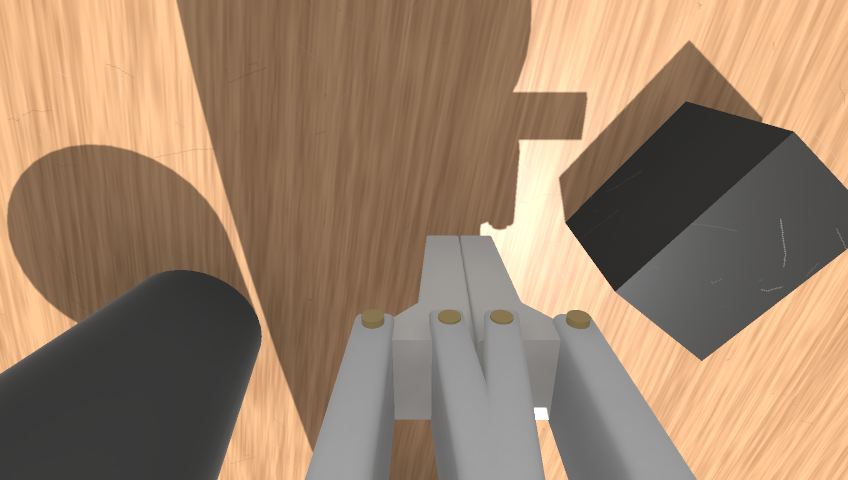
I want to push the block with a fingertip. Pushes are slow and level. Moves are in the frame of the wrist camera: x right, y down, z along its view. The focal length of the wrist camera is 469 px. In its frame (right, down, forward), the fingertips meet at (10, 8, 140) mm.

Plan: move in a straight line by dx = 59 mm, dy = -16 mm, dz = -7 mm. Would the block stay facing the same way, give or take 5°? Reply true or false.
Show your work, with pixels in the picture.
The push goes from (458, 266) to (669, 211).
In the picture, it goes mostly right.
The center of mass is at (693, 223). Projected to the push's height, it's at (680, 213).
The push's line passes through the center of mass.
Pushing right, through the center of mass, slides it with almost no turn.
Answer: true
